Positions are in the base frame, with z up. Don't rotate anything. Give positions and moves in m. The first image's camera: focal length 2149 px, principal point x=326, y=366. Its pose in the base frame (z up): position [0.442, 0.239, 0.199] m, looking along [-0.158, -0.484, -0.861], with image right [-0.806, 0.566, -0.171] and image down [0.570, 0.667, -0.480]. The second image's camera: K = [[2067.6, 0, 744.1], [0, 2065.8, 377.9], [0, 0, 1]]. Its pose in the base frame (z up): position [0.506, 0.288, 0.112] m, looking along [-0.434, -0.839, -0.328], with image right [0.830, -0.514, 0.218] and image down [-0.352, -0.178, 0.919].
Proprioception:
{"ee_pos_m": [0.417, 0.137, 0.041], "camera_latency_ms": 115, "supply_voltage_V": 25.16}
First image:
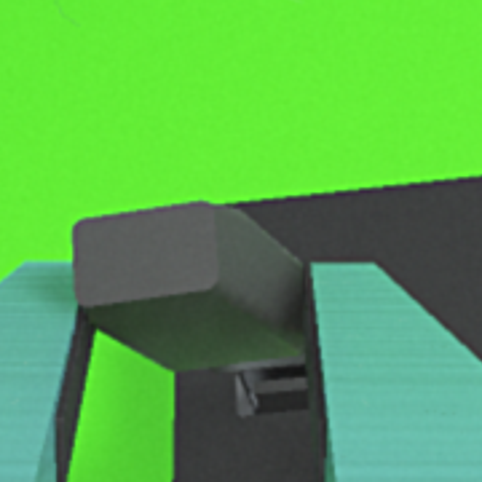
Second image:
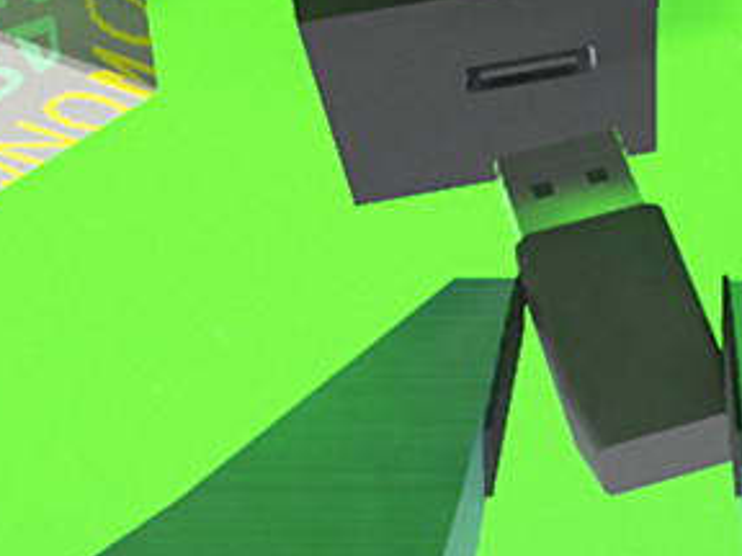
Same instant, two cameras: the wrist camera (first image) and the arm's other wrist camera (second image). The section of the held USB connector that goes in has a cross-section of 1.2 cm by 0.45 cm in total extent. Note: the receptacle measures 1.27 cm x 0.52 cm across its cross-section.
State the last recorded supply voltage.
25.16 V
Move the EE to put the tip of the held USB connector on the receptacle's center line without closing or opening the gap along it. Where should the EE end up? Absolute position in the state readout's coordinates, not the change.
[0.416, 0.137, 0.041]
